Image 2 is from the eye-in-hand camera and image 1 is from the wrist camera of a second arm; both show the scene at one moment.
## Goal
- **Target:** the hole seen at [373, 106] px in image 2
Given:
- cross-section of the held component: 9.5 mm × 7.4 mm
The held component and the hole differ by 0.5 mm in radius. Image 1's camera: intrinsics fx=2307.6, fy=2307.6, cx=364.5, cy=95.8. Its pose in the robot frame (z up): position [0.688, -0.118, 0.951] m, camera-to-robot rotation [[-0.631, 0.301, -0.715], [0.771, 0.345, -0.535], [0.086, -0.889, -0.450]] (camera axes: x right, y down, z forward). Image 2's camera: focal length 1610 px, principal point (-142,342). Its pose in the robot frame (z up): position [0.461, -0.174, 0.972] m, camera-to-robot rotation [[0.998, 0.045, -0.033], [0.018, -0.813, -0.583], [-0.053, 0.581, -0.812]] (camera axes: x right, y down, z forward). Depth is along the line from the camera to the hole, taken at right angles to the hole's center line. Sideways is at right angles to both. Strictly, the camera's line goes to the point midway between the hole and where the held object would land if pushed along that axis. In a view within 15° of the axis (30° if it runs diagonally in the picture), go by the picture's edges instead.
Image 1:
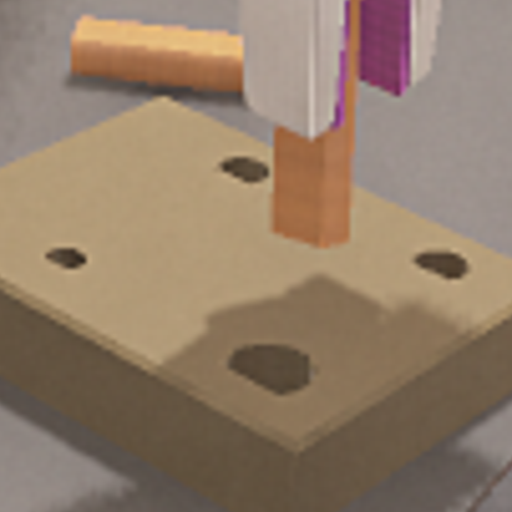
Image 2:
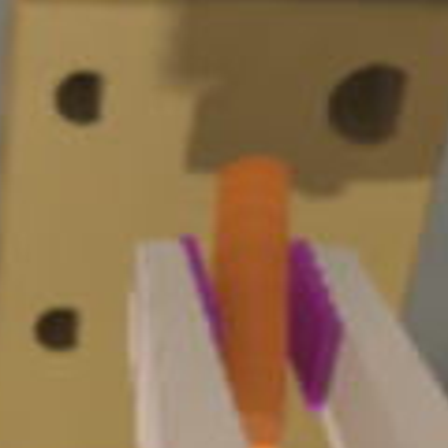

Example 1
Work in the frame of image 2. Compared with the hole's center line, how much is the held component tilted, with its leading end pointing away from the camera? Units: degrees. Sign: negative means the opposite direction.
-5
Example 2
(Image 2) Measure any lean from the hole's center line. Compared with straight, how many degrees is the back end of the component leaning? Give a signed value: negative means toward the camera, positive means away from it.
+5°
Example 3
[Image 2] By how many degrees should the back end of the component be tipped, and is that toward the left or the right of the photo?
11°, toward the right.
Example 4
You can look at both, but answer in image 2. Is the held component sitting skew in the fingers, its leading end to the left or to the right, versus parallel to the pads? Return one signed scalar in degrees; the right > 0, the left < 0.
10
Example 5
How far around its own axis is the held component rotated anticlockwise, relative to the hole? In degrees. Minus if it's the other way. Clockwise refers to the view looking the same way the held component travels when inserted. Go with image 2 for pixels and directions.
-1
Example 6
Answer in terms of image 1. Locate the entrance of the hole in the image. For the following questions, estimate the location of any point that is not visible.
(268,367)
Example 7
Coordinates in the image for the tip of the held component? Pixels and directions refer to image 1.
(310,235)
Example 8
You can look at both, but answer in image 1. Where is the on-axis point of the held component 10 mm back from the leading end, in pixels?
(313,155)
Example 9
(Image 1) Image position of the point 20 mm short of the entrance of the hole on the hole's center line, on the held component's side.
(280,218)
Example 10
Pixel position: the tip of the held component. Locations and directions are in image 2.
(259,189)
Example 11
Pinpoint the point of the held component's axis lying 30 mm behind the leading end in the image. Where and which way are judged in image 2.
(252,375)
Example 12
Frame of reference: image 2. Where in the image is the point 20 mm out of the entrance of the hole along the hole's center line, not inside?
(412,193)
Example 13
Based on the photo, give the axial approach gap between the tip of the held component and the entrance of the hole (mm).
9.6 mm
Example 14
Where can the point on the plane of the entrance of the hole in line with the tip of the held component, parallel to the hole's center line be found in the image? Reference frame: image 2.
(246,149)
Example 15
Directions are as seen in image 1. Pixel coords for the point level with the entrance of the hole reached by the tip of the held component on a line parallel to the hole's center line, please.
(304,303)
